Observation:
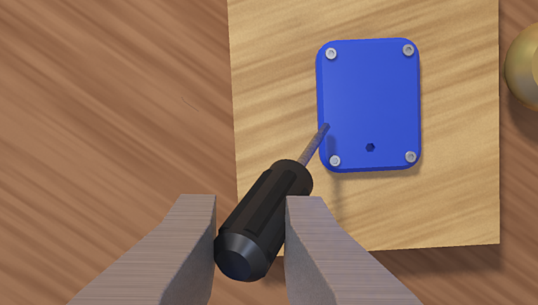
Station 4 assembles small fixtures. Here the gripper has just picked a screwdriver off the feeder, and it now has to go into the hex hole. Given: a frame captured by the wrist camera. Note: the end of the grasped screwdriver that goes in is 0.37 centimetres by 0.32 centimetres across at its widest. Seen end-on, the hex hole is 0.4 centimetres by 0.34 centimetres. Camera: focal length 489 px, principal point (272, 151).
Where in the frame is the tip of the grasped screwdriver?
(326, 126)
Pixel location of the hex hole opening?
(370, 148)
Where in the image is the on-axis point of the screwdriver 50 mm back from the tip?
(282, 192)
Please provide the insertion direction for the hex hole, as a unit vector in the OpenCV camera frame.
[-0.03, -0.09, 1.00]
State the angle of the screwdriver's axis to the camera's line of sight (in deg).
29.1 degrees
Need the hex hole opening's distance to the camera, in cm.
20.2 cm
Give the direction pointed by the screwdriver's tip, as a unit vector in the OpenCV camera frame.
[0.36, -0.45, 0.82]
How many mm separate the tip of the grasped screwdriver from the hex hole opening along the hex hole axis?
Unclear from nearly end-on: probably 0 to 19 mm. A look from the side would help.
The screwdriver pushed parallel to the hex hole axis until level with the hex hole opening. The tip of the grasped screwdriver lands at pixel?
(324, 125)
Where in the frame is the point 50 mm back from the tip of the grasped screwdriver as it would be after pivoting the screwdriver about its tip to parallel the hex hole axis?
(350, 132)
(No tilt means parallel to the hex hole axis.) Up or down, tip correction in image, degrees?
Down 22.1°
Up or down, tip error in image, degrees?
Up 22.1°
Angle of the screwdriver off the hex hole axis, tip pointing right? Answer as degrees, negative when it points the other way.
22.9
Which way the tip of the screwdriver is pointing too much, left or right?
It points too much to the right.
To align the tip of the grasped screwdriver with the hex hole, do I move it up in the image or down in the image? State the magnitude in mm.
down, 9 mm
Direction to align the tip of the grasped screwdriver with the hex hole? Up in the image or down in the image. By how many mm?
down, 9 mm
